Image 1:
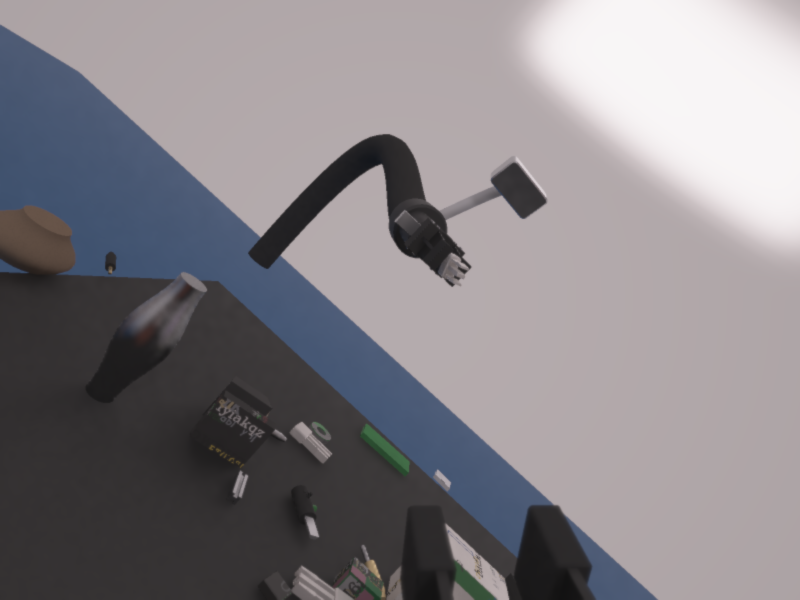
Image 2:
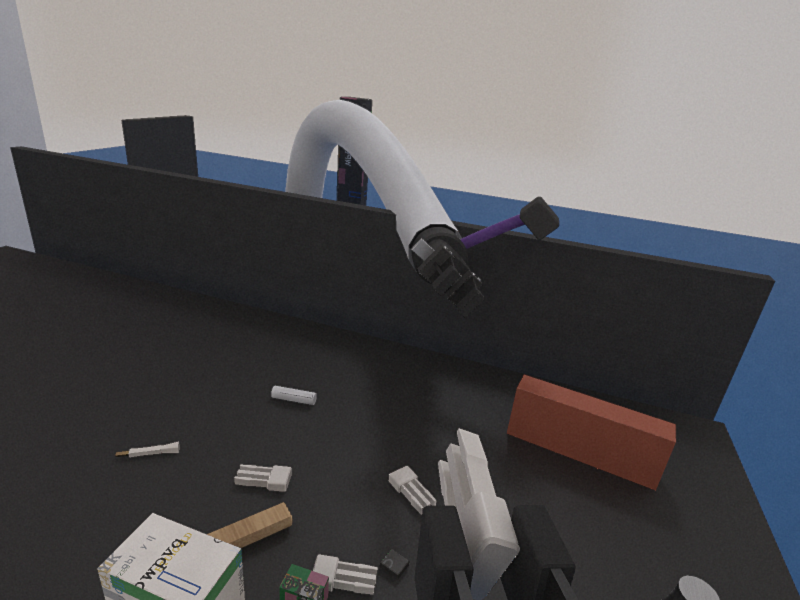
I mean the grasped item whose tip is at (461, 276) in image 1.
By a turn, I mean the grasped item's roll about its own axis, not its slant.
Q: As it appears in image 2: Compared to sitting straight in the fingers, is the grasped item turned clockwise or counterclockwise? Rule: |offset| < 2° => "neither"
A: clockwise

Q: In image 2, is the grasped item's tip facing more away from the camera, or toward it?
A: away
